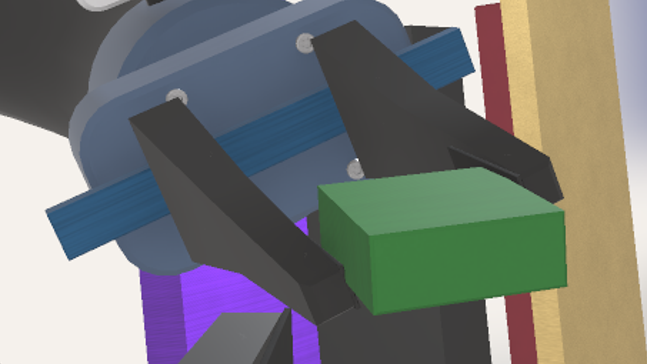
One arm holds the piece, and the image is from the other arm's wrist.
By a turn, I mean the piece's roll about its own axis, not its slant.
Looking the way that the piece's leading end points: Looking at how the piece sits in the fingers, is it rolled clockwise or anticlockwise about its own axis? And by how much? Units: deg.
19° anticlockwise
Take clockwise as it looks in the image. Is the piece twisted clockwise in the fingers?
Yes
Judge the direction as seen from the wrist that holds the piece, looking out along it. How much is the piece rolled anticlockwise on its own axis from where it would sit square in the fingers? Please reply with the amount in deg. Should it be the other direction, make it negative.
19
